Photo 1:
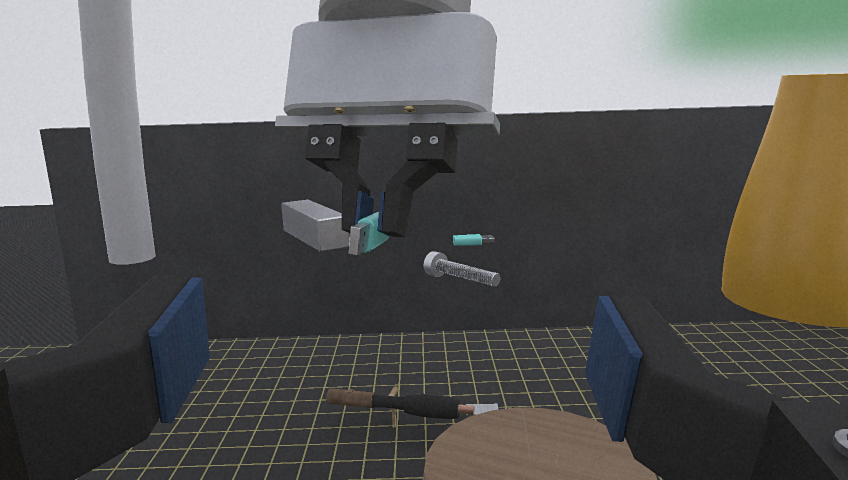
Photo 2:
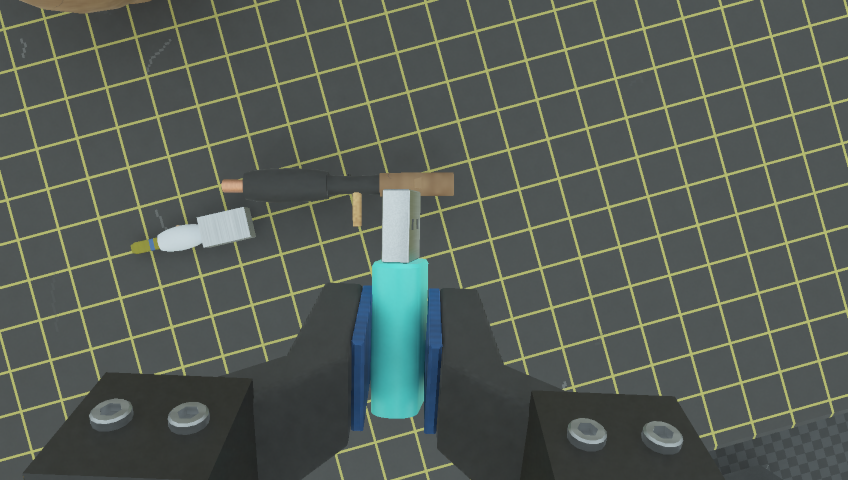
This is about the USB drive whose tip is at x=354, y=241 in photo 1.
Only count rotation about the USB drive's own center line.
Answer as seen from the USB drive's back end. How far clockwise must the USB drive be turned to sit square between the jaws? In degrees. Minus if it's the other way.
9
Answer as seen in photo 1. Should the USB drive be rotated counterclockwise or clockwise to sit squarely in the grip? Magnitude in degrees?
counterclockwise, 9°
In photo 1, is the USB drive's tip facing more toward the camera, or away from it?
toward
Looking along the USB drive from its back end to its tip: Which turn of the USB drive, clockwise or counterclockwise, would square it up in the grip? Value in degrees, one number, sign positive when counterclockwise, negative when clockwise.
-9
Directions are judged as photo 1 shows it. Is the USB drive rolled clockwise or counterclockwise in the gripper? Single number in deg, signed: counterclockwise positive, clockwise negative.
-9
